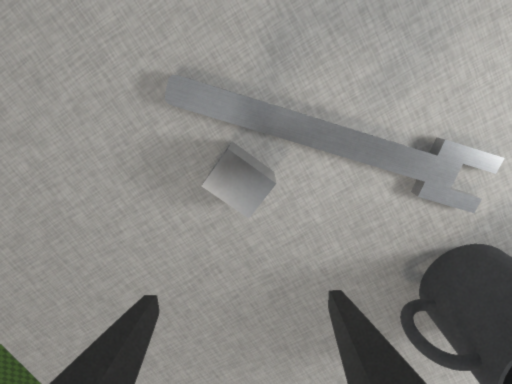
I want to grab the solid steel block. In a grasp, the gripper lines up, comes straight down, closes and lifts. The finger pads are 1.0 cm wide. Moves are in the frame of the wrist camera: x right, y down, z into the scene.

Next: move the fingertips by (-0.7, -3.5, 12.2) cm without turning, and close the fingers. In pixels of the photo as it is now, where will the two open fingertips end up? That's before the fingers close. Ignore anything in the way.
(195, 210) and (287, 207)

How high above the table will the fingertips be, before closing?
1.0 cm

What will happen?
It slips out as the fingers close.
